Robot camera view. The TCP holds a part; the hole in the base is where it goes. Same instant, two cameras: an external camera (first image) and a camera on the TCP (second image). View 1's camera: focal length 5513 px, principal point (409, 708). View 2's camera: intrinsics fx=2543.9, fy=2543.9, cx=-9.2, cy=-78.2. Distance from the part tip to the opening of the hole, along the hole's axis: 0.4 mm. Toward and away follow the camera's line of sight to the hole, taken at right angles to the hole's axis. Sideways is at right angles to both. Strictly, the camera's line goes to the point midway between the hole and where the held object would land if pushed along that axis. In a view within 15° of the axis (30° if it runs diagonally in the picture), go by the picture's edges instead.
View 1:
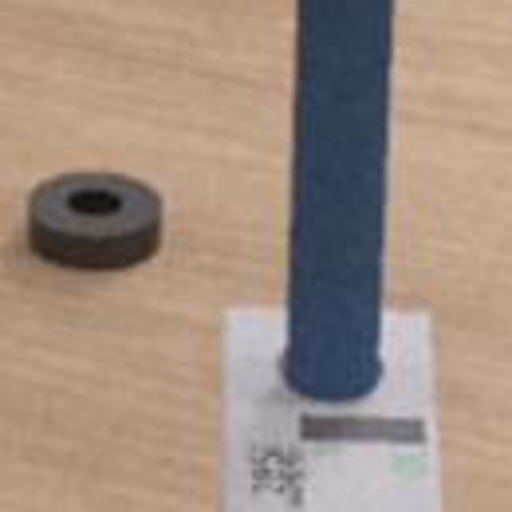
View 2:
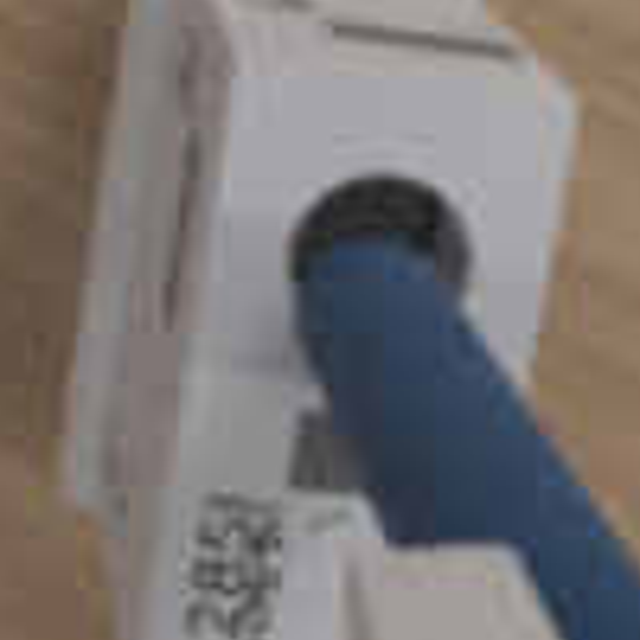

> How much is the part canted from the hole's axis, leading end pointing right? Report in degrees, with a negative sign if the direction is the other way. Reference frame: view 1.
+1

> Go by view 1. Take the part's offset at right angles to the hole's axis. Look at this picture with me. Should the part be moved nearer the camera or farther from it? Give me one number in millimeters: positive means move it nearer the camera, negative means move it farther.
-3.9 mm

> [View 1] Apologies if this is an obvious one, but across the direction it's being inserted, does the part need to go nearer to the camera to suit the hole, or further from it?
further

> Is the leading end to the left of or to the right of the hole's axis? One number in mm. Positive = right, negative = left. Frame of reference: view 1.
+0.2

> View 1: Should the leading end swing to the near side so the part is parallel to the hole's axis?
No

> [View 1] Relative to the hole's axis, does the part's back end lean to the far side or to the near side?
Far side

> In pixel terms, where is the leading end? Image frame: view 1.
(331, 380)

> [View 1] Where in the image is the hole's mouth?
(330, 366)

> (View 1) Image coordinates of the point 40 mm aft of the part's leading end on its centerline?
(342, 70)

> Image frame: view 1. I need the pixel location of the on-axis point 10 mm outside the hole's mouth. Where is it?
(333, 292)

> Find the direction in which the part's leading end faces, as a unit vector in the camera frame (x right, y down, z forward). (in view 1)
[-0.04, 0.85, 0.52]

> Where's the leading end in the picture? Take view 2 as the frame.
(372, 317)

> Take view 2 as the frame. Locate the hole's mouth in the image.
(379, 264)

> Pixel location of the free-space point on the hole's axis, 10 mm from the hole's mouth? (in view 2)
(404, 310)

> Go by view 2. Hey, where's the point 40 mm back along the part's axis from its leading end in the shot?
(489, 526)

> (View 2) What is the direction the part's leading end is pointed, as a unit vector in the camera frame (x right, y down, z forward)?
[-0.02, -0.14, 0.99]

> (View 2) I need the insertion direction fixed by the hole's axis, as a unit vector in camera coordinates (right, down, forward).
[-0.02, -0.18, 0.98]

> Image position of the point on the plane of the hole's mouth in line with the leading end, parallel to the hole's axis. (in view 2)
(371, 315)

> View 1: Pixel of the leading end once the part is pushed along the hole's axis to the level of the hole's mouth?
(331, 382)

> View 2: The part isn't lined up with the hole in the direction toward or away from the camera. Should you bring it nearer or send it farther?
Nearer

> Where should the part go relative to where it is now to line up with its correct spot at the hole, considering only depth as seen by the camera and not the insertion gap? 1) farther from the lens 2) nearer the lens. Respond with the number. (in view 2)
2
